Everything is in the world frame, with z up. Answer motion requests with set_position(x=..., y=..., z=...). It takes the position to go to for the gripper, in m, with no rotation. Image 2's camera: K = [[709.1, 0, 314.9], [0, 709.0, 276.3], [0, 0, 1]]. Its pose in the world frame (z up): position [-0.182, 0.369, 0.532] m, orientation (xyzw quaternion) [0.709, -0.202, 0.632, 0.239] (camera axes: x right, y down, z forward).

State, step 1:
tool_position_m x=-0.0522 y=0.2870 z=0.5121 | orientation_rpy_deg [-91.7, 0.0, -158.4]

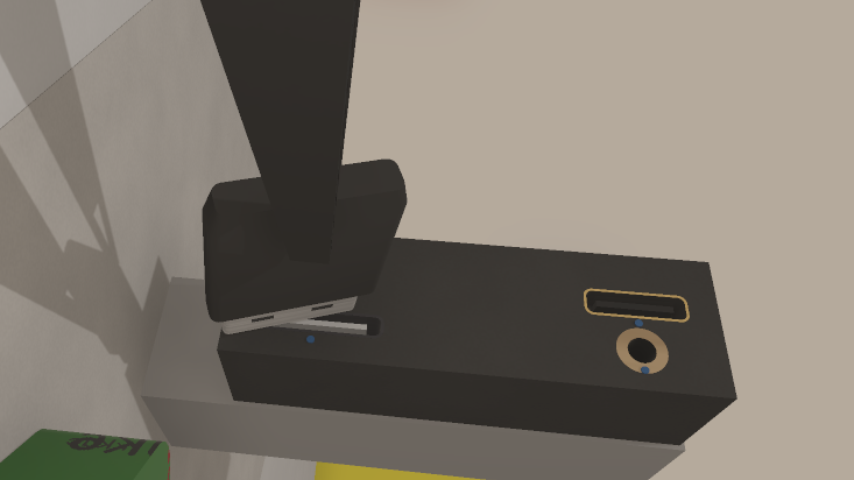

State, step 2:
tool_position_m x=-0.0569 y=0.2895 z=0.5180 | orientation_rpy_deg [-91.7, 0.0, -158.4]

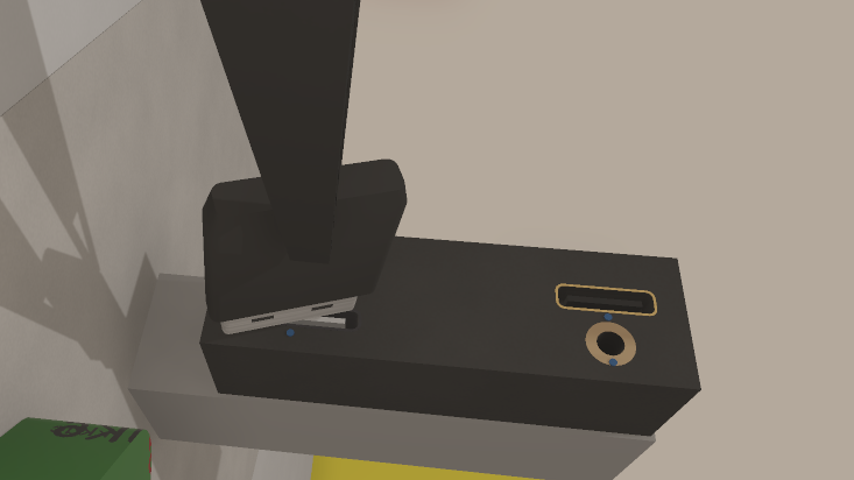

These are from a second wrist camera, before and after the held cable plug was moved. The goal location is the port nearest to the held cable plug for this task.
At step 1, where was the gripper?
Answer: x=-0.0522 y=0.2870 z=0.5121
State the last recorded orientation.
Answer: [-91.7, 0.0, -158.4]
